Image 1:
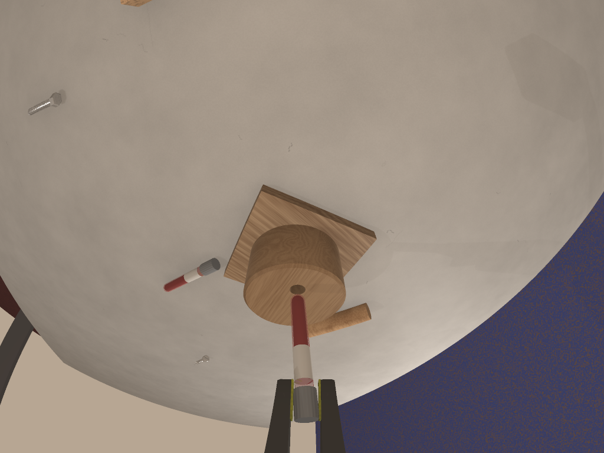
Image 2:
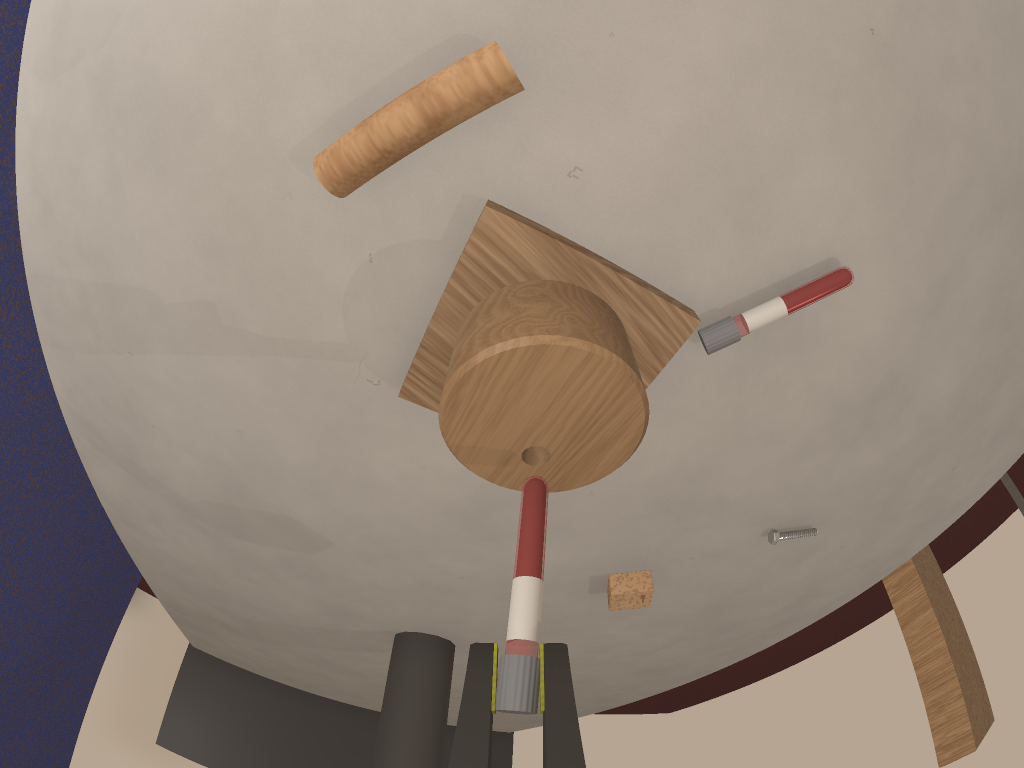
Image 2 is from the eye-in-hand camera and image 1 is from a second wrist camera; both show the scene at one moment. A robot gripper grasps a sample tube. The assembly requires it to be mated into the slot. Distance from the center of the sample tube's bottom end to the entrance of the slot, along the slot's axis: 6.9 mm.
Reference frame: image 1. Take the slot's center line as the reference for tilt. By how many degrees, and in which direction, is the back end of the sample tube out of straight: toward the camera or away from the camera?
5.0°, toward the camera
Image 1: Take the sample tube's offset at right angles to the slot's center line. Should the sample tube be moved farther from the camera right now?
Yes
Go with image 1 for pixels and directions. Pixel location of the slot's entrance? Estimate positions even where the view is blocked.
(297, 289)
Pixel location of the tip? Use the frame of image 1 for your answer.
(297, 295)
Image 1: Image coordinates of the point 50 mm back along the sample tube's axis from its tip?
(303, 374)
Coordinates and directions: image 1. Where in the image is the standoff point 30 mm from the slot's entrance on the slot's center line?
(297, 332)
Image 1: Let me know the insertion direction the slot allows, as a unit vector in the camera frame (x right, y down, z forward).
[0.00, -0.60, 0.80]
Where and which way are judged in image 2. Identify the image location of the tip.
(536, 477)
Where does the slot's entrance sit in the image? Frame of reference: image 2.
(536, 456)
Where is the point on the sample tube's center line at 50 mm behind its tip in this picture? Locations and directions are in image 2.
(523, 630)
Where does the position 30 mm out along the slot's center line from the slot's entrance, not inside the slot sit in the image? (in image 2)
(536, 533)
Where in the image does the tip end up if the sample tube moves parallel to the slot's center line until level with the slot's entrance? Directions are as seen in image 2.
(536, 462)
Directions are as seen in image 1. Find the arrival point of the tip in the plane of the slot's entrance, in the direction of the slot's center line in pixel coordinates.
(297, 286)
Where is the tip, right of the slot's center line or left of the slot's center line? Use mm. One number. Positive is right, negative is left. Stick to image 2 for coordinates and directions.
0
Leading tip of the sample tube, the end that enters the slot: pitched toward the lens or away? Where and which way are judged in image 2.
Toward the lens
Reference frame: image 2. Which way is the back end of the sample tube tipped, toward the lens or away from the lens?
Away from the lens
